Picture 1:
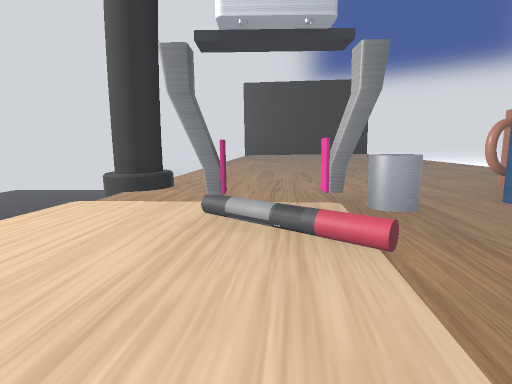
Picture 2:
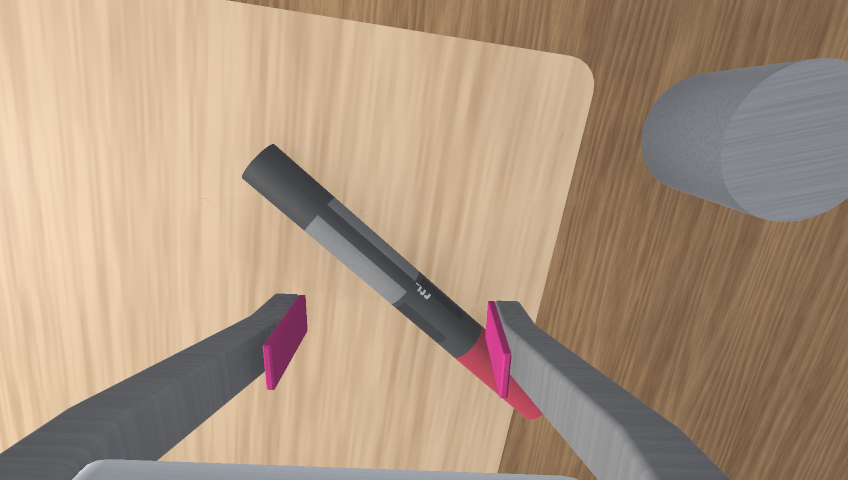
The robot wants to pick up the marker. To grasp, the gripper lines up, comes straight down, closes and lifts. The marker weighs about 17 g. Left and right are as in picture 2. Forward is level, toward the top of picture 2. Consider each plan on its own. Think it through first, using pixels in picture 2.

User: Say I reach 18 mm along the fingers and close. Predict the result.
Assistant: Open fingertips: (320, 291) and (480, 296)
Their height above the table: 6 mm
Way in: clear.
The fingers overlap it by 10 mm from their tips.
Width at the pads: 35 mm
Once gripped, the pads press on it head-on.
Weight: about 17 g
Center of mass: (409, 291), 3 mm horizontally from the middle of where it's gripped
The pads can hold that.
Answer: It's held firmly, and lifts cleanly.

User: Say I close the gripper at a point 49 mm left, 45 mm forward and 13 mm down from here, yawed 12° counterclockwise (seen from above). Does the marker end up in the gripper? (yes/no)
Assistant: Open fingertips: (168, 192) and (340, 159)
Their height above the table: 11 mm
Way in: clear.
The fingers overlap it by 5 mm from their tips.
They meet a corner or a slope.
That's too steep for friction to hold.
Answer: no

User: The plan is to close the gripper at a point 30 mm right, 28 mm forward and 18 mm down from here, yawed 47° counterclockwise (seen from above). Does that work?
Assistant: Open fingertips: (423, 278) and (546, 161)
Their height above the table: 6 mm
Way in: a finger hits the marker at (422, 312).
Answer: No

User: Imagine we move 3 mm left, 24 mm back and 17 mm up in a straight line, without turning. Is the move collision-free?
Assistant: Path of the gripper's tip: (396, 315) to (382, 409)
Height above the table: 24 mm to 41 mm
Nothing is in the way.
Answer: Yes

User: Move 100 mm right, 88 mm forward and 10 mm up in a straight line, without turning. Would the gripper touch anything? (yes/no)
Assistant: Path of the gripper's tip: (396, 315) to (783, 20)
Height above the table: 24 mm to 34 mm
After 61 mm, a finger hits the solid steel cylinder at (733, 195).
Answer: yes

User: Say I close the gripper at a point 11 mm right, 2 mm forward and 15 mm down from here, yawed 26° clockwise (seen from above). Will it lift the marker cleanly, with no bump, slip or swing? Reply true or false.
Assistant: Open fingertips: (355, 256) and (500, 327)
Their height above the table: 9 mm
Way in: a finger hits the marker at (355, 254).
Answer: false

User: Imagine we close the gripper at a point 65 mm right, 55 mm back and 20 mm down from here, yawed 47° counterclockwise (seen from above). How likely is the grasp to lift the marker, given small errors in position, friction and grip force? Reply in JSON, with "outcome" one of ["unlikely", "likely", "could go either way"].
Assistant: Open fingertips: (504, 456) and (616, 370)
Their height above the table: 4 mm
Way in: clear.
Between the pads: nothing. They close 7 mm to the side of it.
Answer: {"outcome": "unlikely"}
